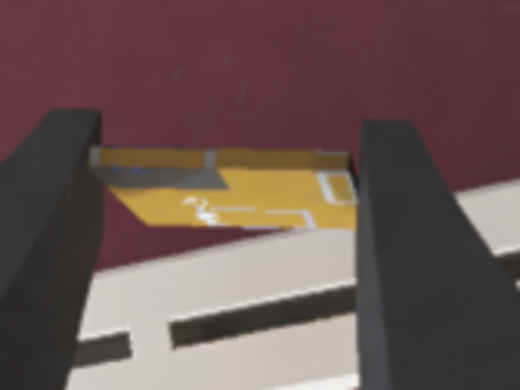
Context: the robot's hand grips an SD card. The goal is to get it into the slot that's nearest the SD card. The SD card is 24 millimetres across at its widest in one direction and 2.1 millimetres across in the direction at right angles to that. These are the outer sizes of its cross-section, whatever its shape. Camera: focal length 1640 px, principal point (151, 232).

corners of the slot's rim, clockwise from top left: (167, 320), (376, 277), (382, 307), (172, 349)
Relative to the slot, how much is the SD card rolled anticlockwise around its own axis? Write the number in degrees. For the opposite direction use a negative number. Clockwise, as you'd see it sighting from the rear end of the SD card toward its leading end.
-13
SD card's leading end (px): (255, 217)
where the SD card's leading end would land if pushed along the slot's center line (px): (278, 224)
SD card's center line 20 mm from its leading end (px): (232, 184)
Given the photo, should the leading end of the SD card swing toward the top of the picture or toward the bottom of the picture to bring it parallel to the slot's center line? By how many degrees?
6° up
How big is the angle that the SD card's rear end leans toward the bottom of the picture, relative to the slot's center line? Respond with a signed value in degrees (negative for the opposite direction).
-6
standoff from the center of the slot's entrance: 9.0 mm
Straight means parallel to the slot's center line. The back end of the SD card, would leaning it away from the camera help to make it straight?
Yes
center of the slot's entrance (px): (272, 314)
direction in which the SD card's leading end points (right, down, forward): [0.17, 0.16, 0.97]
